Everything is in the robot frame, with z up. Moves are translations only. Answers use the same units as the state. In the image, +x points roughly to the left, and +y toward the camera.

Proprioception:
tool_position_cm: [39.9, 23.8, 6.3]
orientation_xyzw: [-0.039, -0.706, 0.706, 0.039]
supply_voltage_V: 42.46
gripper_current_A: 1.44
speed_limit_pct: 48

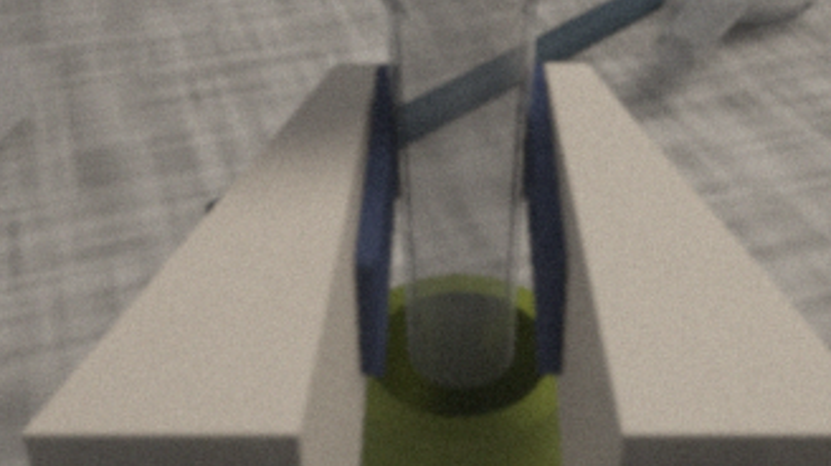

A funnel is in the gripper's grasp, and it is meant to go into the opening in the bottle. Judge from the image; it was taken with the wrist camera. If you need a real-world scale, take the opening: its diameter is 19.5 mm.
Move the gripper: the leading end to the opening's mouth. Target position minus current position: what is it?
[0.0, 0.0, 0.0]
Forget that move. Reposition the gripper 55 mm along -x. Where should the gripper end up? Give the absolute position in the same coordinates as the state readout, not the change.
[34.4, 23.8, 6.3]
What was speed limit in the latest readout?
48%
